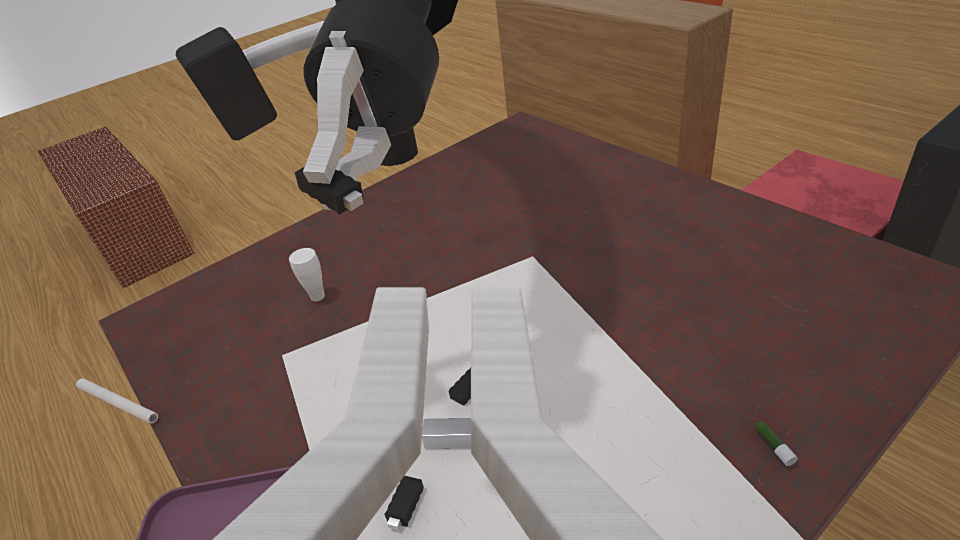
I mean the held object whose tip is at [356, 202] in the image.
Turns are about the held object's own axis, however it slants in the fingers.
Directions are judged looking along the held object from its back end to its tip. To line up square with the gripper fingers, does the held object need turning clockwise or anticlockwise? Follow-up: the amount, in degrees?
15 deg clockwise
